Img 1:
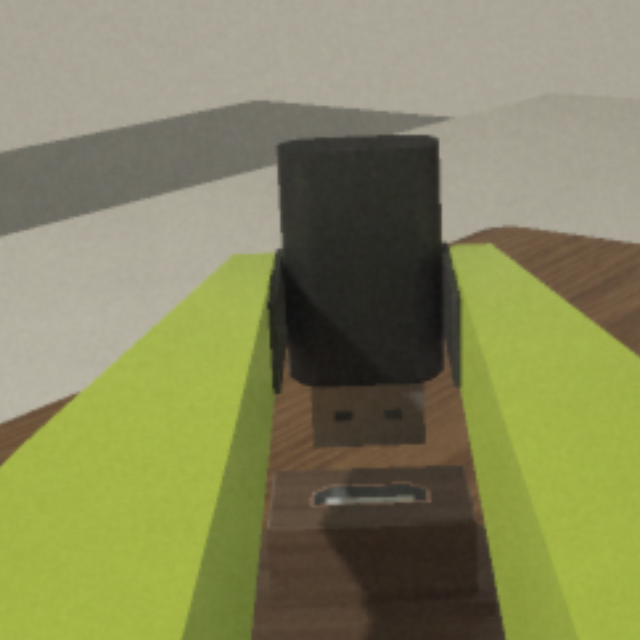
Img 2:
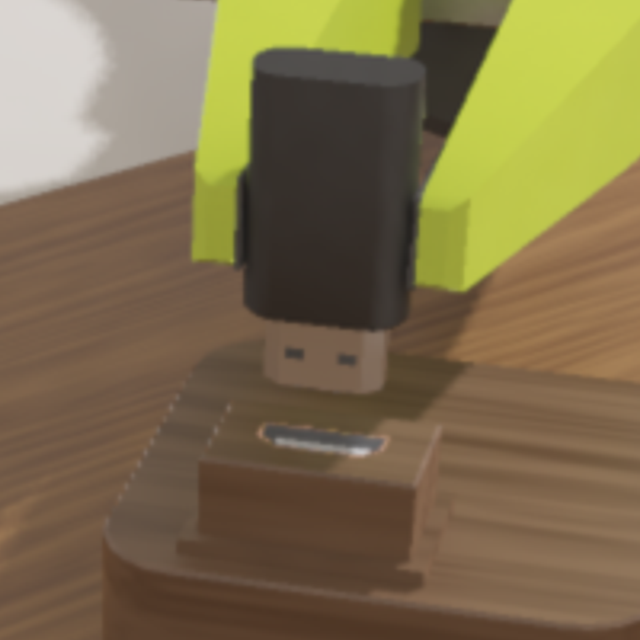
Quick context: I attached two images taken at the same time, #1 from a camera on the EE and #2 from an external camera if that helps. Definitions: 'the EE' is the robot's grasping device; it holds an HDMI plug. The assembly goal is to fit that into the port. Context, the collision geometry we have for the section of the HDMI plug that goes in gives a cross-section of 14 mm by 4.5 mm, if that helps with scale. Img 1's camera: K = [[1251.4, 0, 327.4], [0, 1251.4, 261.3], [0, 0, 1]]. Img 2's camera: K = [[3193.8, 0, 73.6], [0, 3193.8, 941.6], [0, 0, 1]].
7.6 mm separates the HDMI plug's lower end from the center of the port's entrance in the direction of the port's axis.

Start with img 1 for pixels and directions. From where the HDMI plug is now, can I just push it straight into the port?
Yes. It's lined up and straight, so slide it straight in.
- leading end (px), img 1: (369, 439)
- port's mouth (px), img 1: (370, 494)
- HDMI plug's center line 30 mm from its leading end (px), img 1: (360, 209)
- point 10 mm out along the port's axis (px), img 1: (367, 422)
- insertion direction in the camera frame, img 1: [0.05, 0.96, 0.27]
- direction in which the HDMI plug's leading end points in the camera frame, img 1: [0.05, 0.96, 0.27]
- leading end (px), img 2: (323, 382)
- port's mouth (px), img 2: (321, 440)
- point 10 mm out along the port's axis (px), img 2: (325, 363)
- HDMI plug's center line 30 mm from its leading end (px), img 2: (334, 136)
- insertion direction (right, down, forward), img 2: [0.00, 0.81, 0.59]
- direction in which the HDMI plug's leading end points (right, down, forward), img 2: [0.00, 0.81, 0.59]
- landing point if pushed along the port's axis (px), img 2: (320, 440)
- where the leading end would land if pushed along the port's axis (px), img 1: (371, 493)
